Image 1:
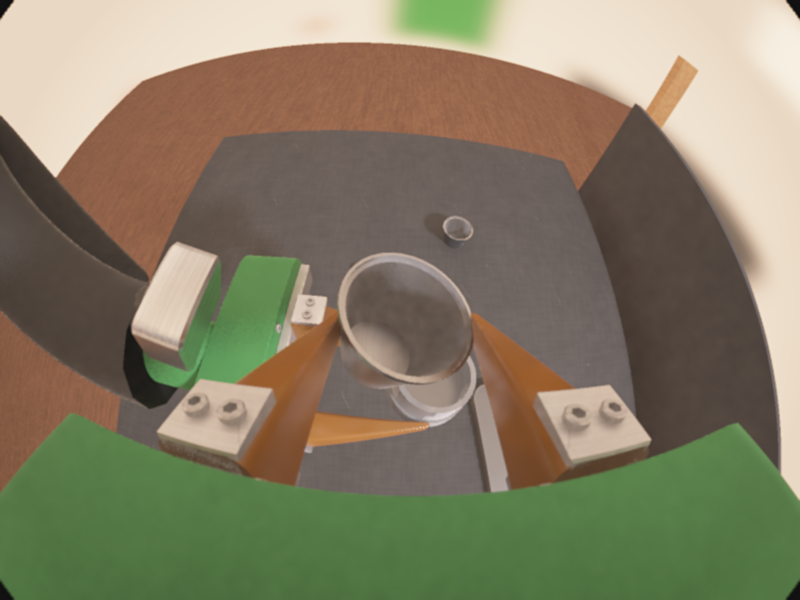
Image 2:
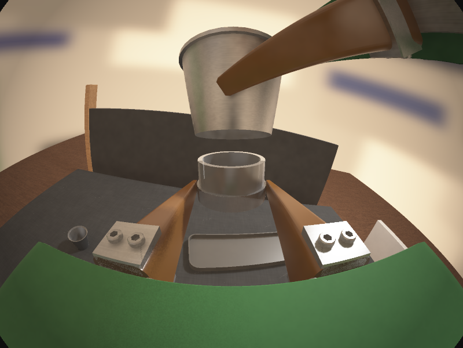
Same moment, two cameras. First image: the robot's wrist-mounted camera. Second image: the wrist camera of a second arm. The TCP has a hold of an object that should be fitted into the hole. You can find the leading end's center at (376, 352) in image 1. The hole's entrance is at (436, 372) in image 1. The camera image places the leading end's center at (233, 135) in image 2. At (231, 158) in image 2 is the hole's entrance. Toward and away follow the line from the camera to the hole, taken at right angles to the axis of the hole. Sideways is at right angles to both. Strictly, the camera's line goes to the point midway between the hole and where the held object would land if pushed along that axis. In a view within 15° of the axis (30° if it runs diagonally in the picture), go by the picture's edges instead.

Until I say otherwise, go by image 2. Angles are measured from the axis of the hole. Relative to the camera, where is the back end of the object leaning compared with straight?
Away from the camera

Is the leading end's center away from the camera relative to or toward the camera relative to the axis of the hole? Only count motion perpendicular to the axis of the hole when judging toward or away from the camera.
toward

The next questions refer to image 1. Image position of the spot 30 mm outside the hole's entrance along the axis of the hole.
(457, 344)

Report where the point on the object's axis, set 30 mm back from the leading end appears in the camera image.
(406, 317)

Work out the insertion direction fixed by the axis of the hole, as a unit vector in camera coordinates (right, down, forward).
[-0.15, 0.57, 0.81]

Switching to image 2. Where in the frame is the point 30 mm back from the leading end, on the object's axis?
(233, 68)

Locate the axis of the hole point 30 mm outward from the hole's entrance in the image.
(231, 106)

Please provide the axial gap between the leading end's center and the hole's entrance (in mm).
16.7 mm

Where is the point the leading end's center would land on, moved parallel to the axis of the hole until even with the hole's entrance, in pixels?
(233, 174)

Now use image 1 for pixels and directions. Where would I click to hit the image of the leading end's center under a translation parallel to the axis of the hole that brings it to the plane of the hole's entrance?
(373, 367)
